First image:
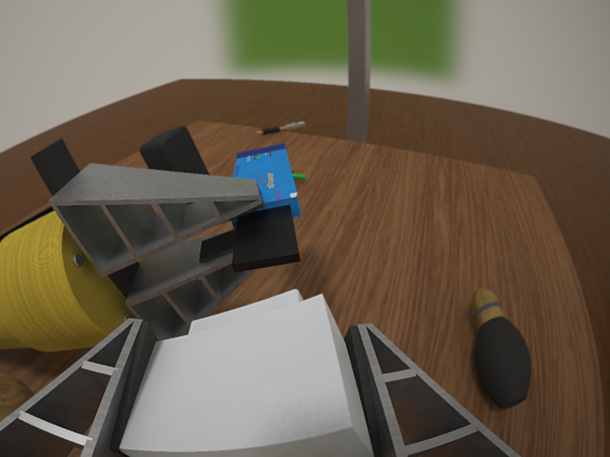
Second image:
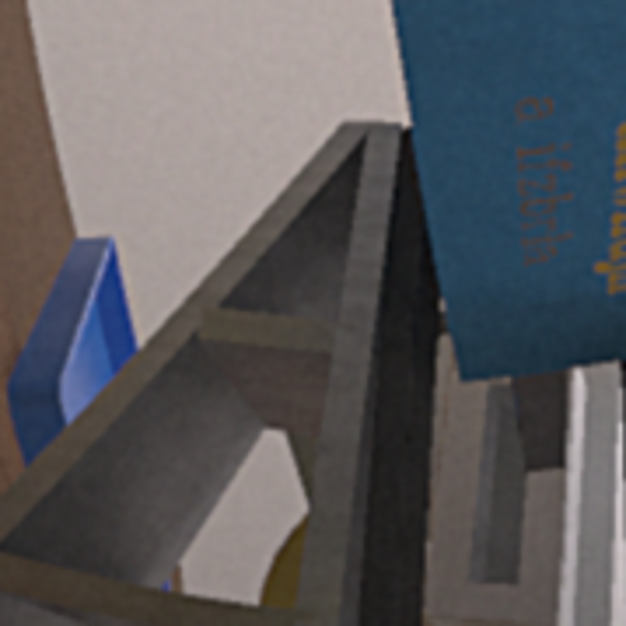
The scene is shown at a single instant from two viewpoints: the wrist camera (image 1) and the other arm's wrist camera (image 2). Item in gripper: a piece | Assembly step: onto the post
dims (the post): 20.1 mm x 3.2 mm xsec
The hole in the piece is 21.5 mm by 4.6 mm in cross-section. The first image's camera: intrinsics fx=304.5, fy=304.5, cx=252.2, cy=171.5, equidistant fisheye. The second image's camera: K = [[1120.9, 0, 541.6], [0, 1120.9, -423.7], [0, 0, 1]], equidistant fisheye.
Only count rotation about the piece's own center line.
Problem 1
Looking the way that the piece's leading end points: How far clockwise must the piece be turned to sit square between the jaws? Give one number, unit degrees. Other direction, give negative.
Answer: 26
